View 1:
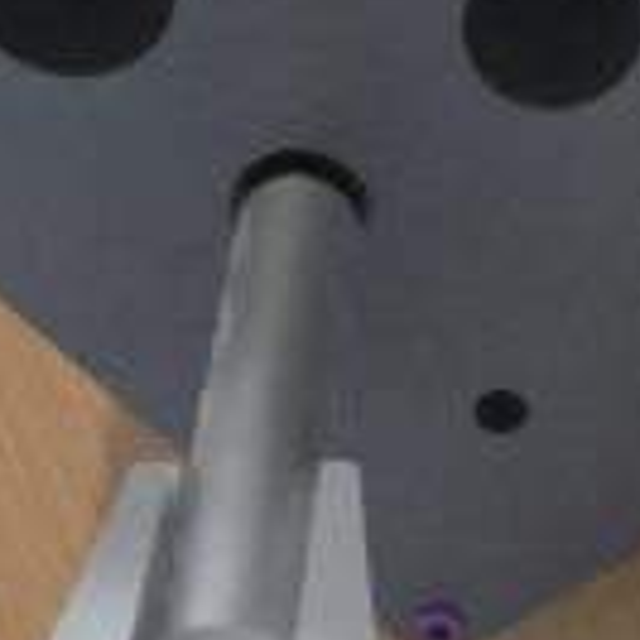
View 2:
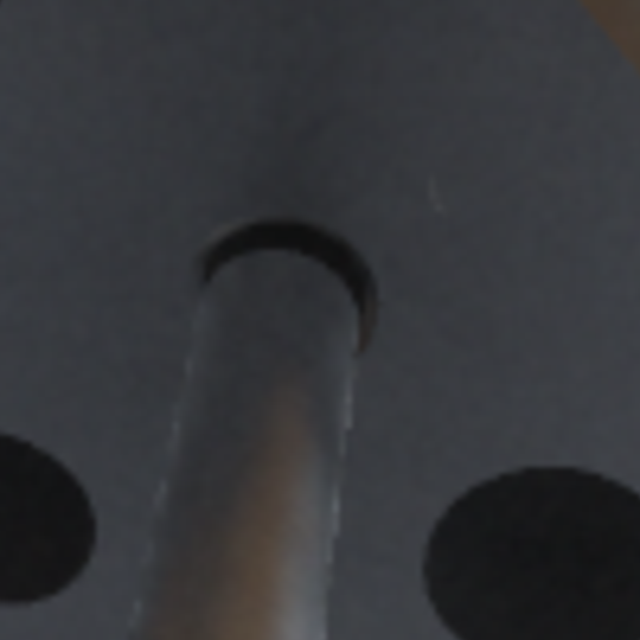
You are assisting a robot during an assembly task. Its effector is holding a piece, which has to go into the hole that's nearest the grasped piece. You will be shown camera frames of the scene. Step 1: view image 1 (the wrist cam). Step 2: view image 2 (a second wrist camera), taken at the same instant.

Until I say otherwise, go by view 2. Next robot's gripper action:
It's lined up and straight, so guide it straight in.

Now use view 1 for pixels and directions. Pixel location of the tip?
(298, 228)

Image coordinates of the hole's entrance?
(301, 212)

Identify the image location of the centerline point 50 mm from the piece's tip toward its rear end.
(238, 604)

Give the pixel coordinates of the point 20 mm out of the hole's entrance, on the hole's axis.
(281, 338)

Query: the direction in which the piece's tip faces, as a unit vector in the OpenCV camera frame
[0.00, -0.68, 0.74]

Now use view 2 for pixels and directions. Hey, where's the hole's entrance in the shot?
(282, 301)

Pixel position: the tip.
(279, 321)

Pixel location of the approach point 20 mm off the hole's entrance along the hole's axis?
(254, 467)

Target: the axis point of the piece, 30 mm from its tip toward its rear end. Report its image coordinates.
(234, 589)

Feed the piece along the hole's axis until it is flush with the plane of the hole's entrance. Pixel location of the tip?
(282, 301)

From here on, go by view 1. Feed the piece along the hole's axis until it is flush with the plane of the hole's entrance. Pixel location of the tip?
(301, 212)
